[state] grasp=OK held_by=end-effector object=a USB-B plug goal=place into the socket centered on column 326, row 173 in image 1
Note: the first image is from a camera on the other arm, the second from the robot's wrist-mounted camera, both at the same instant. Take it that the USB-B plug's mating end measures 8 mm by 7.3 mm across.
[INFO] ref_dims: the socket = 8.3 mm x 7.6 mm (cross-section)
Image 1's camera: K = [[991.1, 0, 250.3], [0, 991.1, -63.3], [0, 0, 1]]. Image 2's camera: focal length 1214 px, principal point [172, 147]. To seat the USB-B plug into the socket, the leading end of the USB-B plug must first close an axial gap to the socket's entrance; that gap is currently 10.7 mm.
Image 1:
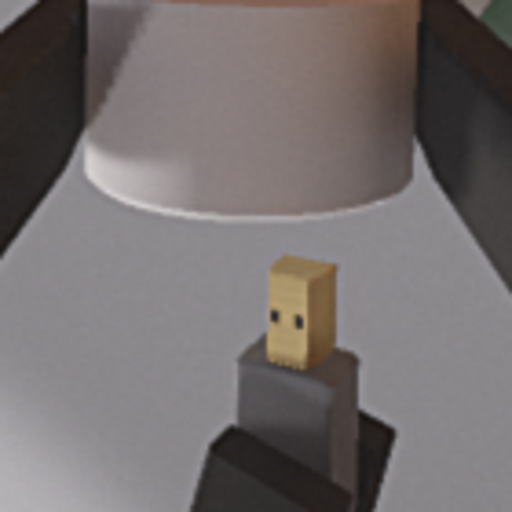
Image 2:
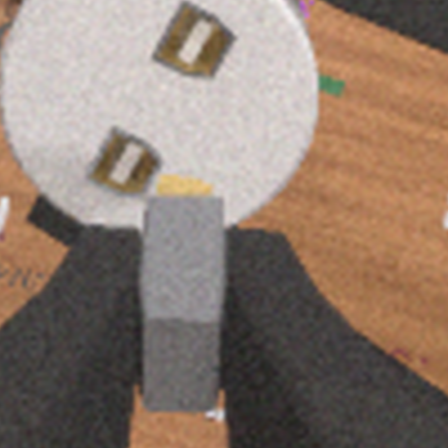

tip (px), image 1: [299, 267]
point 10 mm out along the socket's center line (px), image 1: [325, 242]
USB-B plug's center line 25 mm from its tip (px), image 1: [295, 448]
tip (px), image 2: [184, 201]
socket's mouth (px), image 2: [125, 166]
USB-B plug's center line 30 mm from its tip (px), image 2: [181, 320]
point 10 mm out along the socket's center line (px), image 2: [121, 197]
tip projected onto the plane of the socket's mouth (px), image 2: [185, 167]
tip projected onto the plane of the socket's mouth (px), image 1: [301, 189]

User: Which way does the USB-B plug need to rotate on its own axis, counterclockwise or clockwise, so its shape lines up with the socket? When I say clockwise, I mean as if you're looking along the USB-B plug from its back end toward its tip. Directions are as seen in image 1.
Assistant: clockwise

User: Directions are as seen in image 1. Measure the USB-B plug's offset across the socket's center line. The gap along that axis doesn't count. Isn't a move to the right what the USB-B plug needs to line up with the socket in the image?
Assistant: Yes

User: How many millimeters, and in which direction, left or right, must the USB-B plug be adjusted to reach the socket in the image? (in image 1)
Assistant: 3.4 mm, right

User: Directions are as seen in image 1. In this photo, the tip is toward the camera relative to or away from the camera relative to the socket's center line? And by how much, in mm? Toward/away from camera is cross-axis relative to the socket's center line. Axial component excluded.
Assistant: toward, 8.0 mm

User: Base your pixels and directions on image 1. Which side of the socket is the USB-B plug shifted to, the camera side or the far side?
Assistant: The camera side, 8.0 mm.

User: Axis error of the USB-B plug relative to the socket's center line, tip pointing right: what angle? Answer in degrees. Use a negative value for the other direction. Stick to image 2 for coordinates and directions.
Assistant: 0

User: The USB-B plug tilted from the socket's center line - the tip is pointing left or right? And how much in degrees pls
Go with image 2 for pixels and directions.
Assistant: 0°
